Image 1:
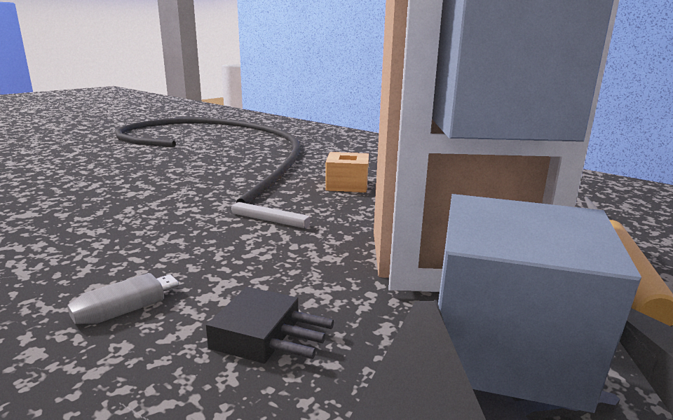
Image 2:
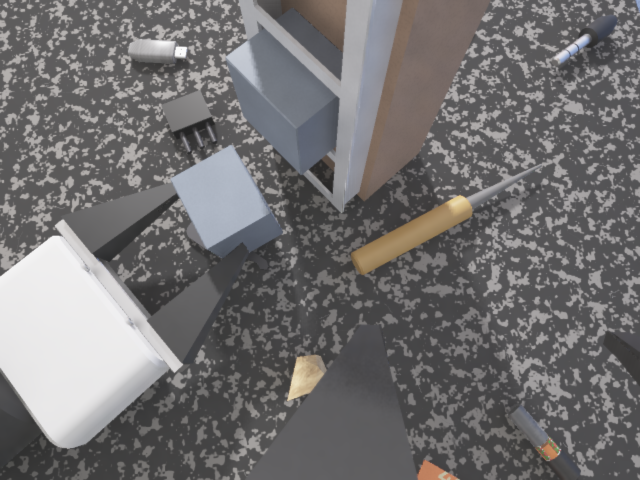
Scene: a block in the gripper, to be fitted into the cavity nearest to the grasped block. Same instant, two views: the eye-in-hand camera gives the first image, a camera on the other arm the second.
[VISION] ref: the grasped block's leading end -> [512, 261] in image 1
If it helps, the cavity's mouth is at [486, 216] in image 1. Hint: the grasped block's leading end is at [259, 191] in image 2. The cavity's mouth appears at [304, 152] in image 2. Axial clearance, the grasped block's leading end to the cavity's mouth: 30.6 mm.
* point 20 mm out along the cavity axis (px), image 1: [503, 239]
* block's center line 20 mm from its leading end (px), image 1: [518, 301]
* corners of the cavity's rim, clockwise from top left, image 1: [428, 153], [562, 156], [539, 274], [417, 270]
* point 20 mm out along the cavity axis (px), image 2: [275, 176]
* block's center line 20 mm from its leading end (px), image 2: [225, 211]
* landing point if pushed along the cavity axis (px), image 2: [304, 154]
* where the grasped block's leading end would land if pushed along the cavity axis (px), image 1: [485, 221]
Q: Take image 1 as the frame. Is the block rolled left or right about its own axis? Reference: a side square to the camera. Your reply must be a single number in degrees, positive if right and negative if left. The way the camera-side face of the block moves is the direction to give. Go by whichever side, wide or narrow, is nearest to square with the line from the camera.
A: 15.6
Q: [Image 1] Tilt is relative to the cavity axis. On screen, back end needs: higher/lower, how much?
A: Higher, 4.8°
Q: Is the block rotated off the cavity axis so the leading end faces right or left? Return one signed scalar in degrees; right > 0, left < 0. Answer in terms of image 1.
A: 12.9
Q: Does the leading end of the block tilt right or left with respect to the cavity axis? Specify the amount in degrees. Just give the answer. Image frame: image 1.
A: 12.9 degrees right
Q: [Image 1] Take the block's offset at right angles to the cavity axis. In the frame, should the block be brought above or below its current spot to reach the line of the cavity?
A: Above
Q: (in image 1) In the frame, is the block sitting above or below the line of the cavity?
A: Below
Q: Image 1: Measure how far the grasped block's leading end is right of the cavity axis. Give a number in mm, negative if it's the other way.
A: 0
